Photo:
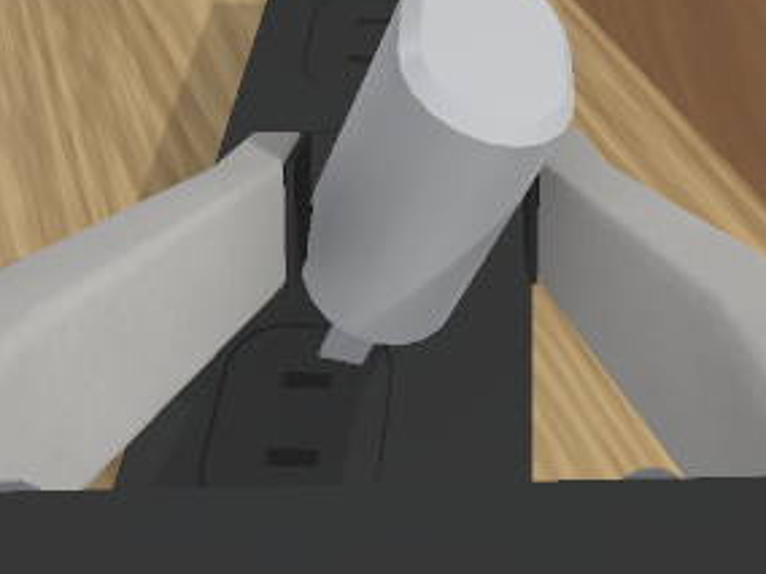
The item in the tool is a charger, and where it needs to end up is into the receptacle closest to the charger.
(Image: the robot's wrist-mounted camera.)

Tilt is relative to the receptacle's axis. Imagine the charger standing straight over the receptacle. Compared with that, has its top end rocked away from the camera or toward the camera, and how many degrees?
Toward the camera, 7.1 degrees.
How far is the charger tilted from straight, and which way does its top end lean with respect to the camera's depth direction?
7.1 degrees, top end toward the camera
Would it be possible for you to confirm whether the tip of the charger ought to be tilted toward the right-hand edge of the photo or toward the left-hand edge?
It ought to be tilted toward the right-hand edge.
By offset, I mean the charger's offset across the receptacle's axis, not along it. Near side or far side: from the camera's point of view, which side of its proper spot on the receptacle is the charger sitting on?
Far side
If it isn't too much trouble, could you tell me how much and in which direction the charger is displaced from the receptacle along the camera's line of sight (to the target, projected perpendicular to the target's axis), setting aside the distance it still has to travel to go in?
6.8 mm away from the camera
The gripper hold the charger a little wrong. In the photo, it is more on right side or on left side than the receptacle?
Right side
